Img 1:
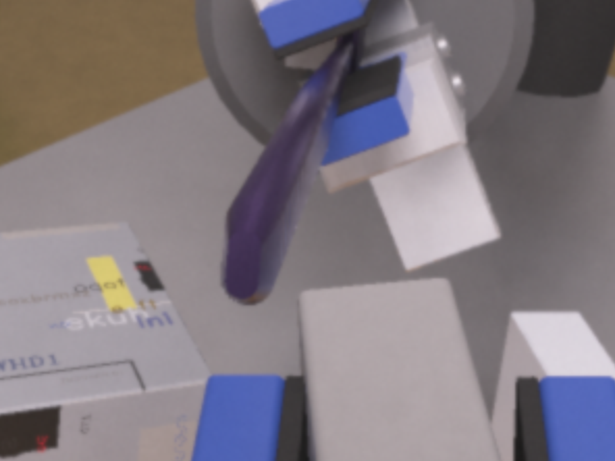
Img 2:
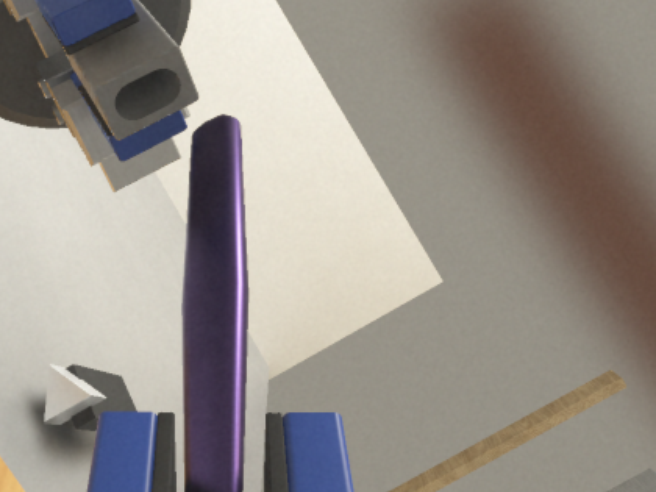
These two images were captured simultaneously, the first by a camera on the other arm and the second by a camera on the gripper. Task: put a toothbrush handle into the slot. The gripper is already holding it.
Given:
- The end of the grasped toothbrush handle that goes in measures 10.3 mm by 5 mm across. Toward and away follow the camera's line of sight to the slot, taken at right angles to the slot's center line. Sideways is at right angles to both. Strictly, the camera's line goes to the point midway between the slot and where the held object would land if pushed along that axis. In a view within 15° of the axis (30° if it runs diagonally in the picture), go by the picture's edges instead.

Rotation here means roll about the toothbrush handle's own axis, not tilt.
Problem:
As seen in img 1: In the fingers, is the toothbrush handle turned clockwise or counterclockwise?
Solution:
clockwise
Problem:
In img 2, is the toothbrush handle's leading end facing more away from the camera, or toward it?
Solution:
away
